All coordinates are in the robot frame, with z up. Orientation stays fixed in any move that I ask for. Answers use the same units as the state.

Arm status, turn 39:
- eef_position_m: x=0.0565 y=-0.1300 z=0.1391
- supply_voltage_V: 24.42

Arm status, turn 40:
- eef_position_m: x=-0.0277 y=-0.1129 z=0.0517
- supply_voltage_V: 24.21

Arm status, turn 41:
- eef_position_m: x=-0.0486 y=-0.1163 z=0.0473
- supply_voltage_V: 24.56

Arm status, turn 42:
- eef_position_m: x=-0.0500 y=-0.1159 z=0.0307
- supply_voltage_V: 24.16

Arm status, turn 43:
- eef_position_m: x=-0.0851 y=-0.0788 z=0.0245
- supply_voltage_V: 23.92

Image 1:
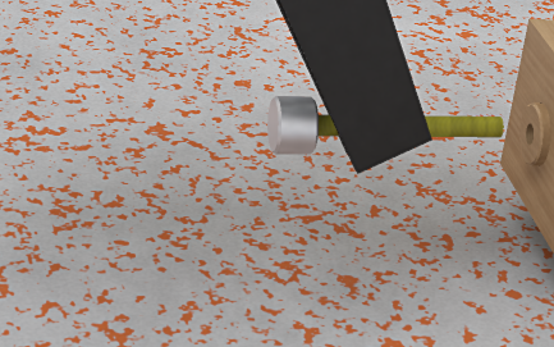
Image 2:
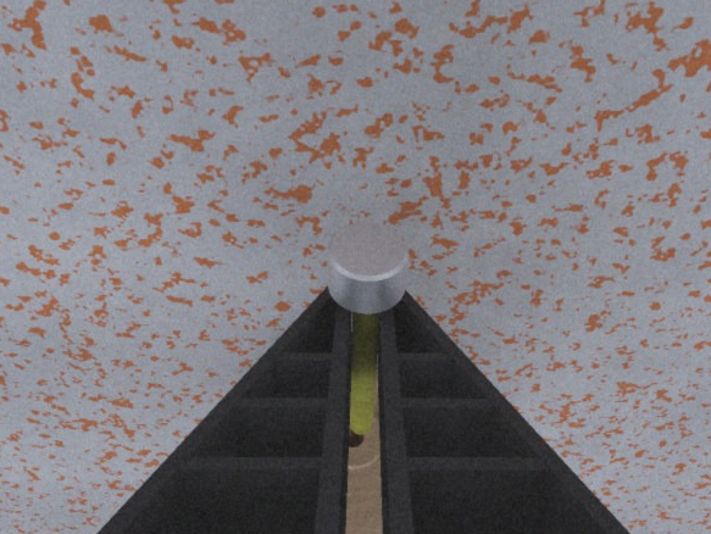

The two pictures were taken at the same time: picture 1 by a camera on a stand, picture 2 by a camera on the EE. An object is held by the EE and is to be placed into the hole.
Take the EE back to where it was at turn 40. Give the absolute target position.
x=-0.0277 y=-0.1129 z=0.0517
